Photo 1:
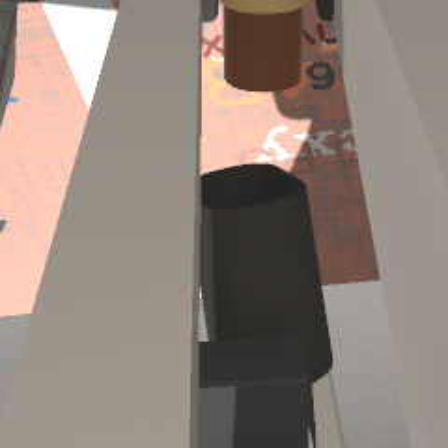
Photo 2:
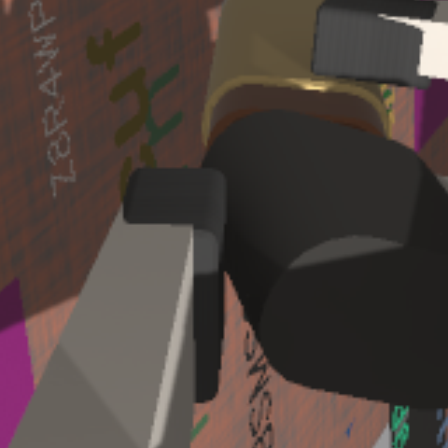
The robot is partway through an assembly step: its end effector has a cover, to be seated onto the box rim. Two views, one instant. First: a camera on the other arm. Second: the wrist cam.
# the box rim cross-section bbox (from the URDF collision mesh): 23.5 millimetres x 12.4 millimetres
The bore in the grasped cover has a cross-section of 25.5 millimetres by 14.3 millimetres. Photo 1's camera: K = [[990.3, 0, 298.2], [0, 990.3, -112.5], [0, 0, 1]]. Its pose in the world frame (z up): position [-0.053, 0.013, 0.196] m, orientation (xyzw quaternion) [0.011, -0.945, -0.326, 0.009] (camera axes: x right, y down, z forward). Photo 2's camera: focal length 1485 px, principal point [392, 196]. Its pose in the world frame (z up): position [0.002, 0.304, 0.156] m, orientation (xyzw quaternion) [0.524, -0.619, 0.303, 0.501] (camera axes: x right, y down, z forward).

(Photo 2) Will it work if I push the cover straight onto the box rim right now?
No. Tilt the cover's back end 14 deg left and 11 deg towards the camera, pivoting on its leading end. Roll it 16 deg counterclockwise, as seen from its back end. Move the cover 2 mm left and 3 mm away from the camera. Then push it straight on.
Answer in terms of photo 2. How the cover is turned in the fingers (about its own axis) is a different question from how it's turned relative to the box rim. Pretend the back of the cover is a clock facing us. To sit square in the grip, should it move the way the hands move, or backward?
It should move backward, 22°.
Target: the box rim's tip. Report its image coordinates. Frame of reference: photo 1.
[261, 61]
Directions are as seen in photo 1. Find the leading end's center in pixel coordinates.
[243, 184]
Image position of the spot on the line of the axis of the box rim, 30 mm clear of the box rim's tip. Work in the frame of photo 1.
[259, 223]
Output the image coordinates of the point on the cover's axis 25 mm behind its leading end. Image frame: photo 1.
[266, 332]
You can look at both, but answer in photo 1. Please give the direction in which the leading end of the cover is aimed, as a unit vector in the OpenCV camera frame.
[-0.15, -0.99, 0.02]
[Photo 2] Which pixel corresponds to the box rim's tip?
[298, 159]
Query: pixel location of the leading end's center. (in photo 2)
[316, 191]
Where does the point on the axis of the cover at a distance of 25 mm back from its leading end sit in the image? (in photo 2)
[385, 306]
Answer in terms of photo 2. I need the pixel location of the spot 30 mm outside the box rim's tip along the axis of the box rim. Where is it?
[303, 238]
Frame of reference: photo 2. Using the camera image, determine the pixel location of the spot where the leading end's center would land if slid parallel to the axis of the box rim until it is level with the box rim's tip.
[311, 139]
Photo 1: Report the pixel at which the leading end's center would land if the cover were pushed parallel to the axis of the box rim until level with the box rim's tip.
[244, 64]
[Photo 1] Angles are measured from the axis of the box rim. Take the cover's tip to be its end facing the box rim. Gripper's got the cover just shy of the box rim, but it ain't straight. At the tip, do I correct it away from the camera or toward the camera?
Toward
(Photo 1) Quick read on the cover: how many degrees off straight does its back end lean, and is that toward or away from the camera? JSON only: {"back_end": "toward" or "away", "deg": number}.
{"back_end": "toward", "deg": 15}
